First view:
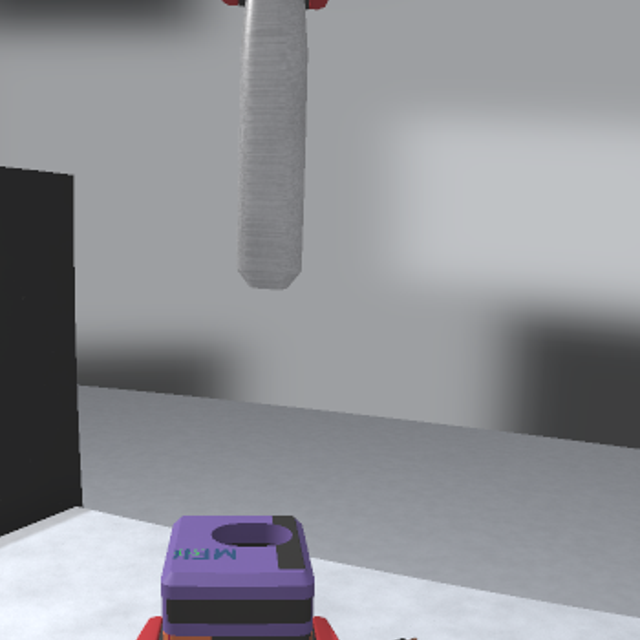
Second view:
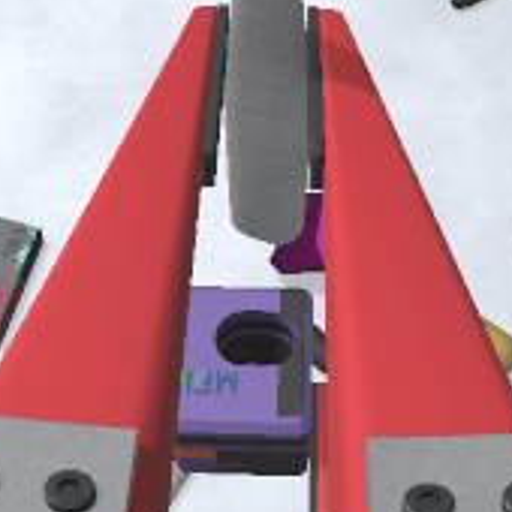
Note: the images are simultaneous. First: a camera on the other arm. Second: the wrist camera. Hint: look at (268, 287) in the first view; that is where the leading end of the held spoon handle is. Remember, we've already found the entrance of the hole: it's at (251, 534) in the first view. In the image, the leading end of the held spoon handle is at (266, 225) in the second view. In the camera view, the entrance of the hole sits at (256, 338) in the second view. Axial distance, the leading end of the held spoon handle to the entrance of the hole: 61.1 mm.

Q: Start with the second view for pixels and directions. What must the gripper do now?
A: Tilt the held spoon handle's back end 6 deg away from the viewer, pivoting on its leading end. Roll it 20 deg anticlockwise, as seen from its back end. Move the held spoon handle 3.3 mm to the left. Then guide it straight in.
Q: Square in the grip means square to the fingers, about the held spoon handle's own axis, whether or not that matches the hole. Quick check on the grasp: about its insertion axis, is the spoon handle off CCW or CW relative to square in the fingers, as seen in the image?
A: CW
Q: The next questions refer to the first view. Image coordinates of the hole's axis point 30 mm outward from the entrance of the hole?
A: (252, 417)
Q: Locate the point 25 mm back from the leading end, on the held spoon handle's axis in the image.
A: (271, 178)
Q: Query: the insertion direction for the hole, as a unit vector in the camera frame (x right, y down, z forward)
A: [0.00, 0.96, 0.28]
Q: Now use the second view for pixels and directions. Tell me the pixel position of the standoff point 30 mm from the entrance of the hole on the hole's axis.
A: (253, 285)
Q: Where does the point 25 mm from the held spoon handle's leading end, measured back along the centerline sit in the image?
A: (267, 173)
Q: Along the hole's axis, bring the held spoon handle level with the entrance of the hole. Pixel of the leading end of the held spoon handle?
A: (270, 344)
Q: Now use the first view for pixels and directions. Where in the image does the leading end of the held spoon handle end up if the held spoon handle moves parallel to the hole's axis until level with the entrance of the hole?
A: (265, 536)
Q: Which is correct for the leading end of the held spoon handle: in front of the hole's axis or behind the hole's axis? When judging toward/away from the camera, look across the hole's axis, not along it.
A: in front
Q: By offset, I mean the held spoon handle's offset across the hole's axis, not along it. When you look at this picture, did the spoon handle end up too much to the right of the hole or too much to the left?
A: right
